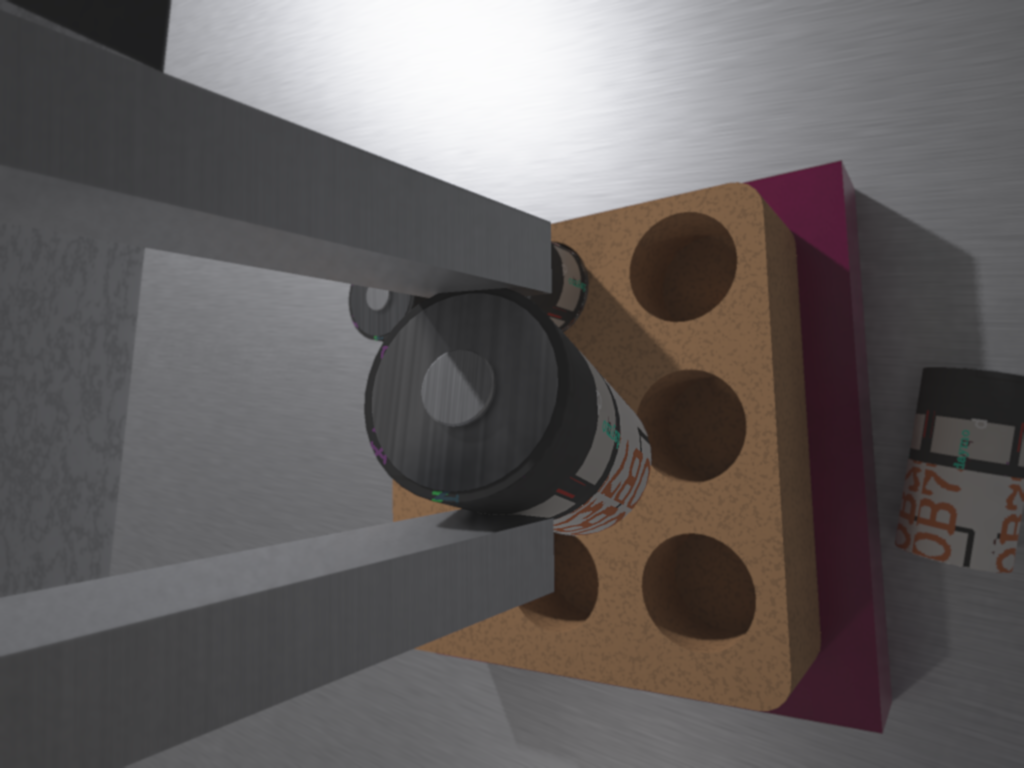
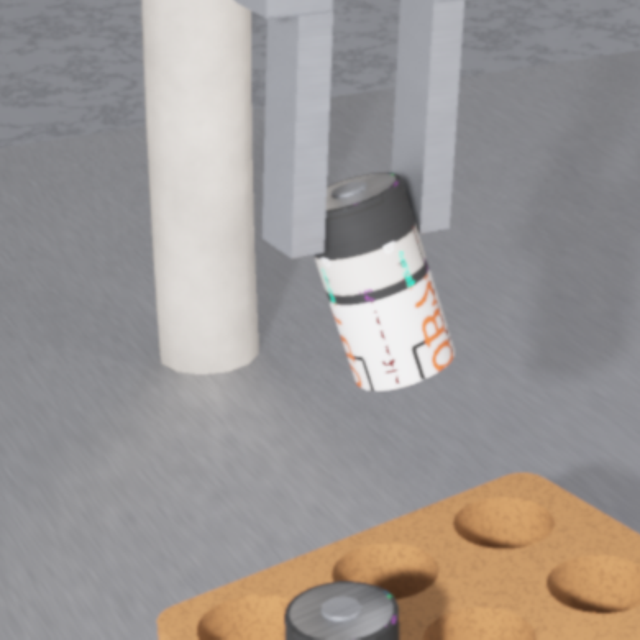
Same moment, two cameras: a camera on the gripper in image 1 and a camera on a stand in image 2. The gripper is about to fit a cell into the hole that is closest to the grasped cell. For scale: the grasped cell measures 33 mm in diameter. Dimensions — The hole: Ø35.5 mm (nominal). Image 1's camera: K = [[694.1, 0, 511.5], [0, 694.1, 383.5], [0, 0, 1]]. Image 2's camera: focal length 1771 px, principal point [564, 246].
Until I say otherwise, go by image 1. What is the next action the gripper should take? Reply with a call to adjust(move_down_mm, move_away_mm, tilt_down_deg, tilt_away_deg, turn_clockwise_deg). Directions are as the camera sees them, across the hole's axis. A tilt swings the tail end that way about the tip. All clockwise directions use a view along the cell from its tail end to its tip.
adjust(-9.1, -0.4, 11, 12, 0)
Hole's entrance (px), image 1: [688, 425]
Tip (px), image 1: [577, 460]
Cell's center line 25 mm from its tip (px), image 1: [541, 438]
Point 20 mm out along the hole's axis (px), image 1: [664, 424]
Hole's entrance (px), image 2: [385, 571]
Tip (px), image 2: [405, 367]
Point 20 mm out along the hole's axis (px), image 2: [384, 518]
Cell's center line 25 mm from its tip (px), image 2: [383, 296]
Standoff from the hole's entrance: 72.6 mm
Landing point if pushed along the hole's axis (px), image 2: [408, 563]
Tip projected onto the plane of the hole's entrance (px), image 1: [687, 455]

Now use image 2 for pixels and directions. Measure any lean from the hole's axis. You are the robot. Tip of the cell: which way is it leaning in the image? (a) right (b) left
a

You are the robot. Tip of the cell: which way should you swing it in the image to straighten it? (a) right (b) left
b

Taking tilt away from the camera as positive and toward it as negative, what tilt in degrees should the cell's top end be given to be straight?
-4°

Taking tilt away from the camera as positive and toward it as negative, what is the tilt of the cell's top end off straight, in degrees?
+4°

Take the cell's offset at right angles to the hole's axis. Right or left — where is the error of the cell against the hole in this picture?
Right

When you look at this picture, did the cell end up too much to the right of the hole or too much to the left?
right
